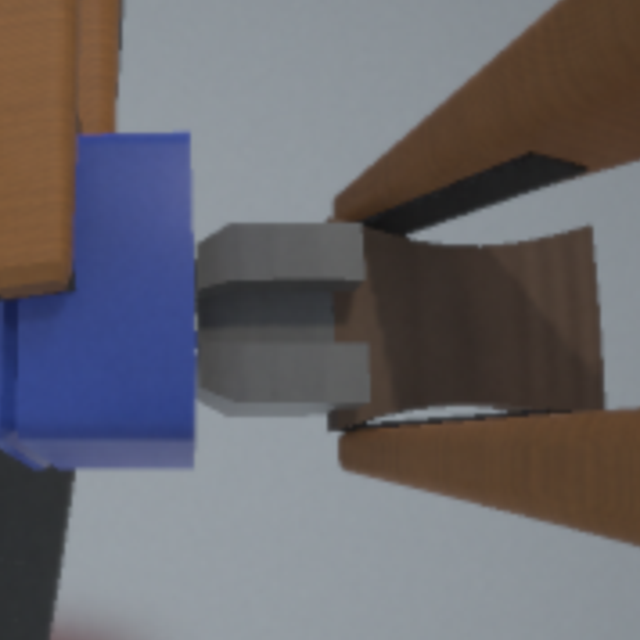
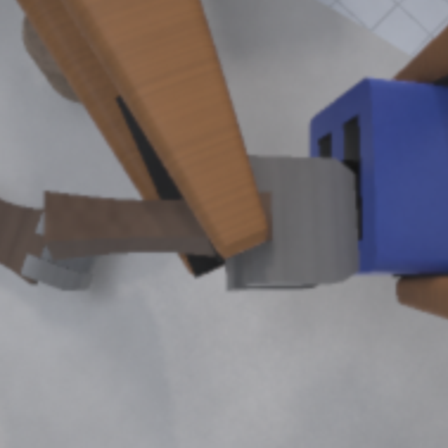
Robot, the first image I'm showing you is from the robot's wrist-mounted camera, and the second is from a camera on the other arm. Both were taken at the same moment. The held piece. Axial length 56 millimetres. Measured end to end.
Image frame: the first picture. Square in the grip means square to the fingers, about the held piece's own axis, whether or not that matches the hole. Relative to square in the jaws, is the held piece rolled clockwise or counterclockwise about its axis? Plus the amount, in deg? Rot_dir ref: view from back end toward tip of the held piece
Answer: 0.9 degrees clockwise
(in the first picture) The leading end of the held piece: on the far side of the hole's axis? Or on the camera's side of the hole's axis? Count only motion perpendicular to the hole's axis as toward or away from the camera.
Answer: Far side
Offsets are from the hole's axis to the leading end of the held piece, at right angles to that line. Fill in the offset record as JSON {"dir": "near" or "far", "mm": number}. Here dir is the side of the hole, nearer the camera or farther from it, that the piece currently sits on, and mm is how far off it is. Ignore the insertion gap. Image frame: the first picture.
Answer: {"dir": "far", "mm": 8.9}
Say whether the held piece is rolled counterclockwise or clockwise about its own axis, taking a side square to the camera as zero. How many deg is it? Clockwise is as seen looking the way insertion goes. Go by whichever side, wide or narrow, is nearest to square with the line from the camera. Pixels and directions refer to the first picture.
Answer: 9.4 degrees clockwise
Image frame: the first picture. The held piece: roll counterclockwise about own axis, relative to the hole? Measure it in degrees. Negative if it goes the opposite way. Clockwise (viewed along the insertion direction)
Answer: +4.3
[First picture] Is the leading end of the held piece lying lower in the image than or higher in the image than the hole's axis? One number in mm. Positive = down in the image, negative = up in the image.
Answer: +1.5
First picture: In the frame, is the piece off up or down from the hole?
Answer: down
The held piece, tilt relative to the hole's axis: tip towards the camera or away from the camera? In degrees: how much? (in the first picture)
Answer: 1.0 degrees towards
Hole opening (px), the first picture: (194, 315)
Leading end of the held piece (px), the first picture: (196, 326)
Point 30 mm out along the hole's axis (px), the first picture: (429, 317)
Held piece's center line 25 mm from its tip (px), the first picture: (380, 326)
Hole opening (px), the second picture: (338, 184)
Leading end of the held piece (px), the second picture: (338, 229)
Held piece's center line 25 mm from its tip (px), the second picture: (215, 228)
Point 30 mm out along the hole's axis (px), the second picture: (190, 179)
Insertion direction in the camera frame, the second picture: [0.99, 0.00, 0.13]
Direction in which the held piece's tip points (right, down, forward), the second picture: [0.99, -0.01, 0.15]
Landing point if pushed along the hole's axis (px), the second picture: (340, 229)
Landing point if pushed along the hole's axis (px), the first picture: (193, 326)
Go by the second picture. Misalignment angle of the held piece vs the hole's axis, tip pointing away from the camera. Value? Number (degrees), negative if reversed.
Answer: +1.0
